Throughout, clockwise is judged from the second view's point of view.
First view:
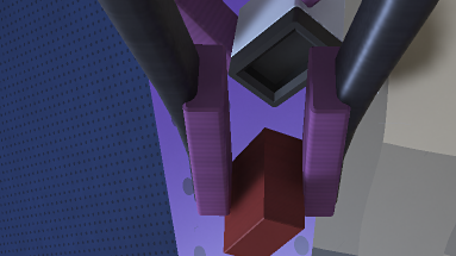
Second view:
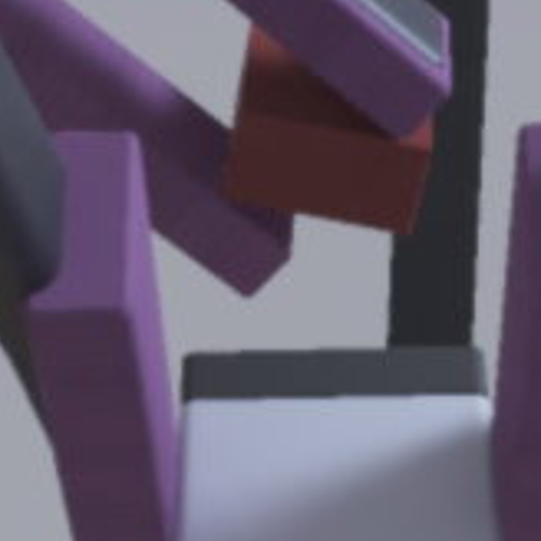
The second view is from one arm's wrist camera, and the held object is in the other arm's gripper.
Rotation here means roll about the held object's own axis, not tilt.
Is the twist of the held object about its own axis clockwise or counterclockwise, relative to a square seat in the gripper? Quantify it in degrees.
Counterclockwise, 29 degrees
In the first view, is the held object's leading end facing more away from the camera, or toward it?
Away
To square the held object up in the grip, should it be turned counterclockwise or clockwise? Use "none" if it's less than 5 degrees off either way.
Clockwise
